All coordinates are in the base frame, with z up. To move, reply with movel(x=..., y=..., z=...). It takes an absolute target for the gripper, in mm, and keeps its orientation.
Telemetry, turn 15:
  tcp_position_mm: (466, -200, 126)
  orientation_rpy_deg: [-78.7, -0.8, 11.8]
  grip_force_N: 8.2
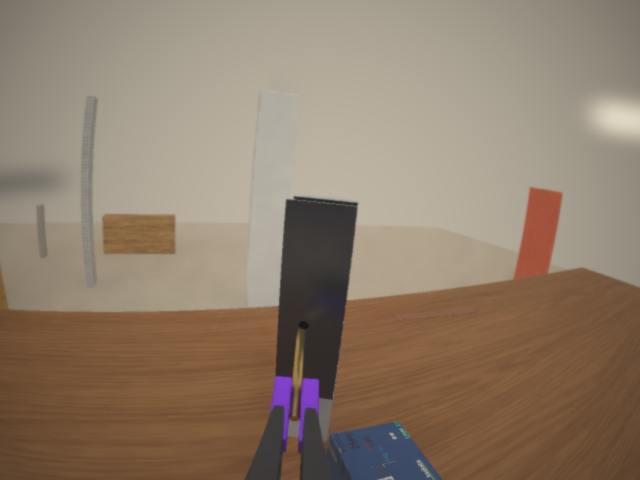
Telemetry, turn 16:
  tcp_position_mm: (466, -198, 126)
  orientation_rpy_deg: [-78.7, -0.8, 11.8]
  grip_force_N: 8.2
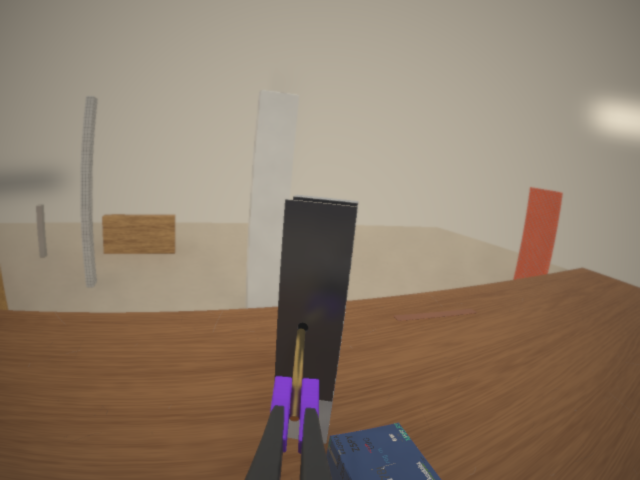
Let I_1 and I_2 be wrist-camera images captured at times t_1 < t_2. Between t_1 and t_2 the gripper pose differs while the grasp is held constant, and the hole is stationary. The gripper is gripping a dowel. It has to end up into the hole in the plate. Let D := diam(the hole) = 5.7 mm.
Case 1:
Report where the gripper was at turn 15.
(466, -200, 126)
